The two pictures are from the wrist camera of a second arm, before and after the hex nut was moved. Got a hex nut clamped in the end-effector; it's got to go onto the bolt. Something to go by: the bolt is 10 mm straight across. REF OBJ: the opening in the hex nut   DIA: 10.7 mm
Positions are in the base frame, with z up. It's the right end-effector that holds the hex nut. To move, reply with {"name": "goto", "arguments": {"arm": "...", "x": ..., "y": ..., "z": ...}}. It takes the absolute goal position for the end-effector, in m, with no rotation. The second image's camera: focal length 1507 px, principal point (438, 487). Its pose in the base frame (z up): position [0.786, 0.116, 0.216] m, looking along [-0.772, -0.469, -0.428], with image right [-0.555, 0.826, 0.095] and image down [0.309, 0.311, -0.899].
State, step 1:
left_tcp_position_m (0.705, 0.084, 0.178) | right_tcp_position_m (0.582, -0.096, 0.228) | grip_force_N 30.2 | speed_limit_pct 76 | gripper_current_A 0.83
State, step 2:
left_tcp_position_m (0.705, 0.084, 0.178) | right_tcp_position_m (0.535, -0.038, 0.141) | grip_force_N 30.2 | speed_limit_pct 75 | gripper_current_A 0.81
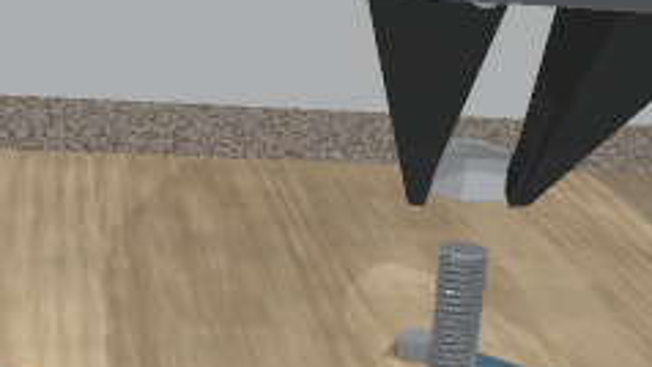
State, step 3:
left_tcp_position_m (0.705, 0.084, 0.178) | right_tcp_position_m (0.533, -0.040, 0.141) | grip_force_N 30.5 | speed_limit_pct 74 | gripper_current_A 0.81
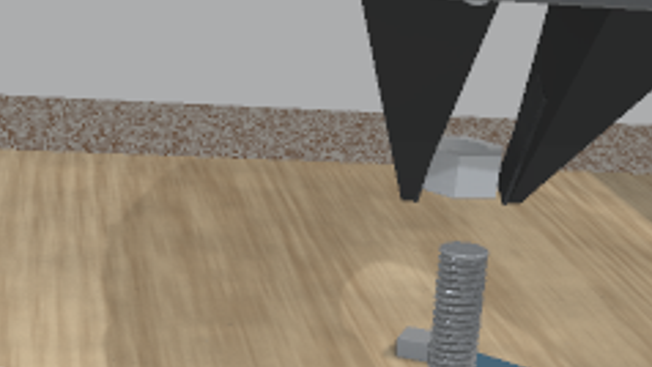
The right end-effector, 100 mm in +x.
{"name": "goto", "arguments": {"arm": "right", "x": 0.633, "y": -0.040, "z": 0.141}}
